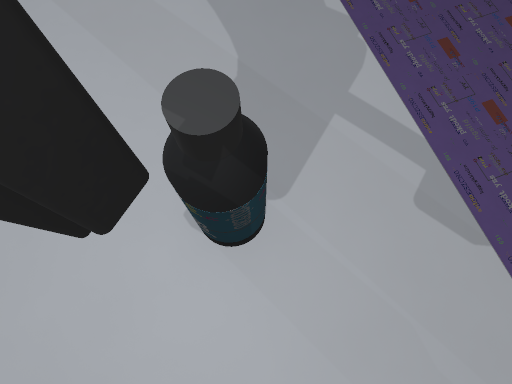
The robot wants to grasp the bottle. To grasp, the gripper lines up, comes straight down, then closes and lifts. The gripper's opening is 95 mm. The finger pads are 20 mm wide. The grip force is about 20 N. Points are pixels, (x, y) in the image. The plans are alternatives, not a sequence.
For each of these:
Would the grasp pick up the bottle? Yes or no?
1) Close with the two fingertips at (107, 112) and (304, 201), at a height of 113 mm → Yes
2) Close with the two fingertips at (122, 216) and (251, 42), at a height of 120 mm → Yes
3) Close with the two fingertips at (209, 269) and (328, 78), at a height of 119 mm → No
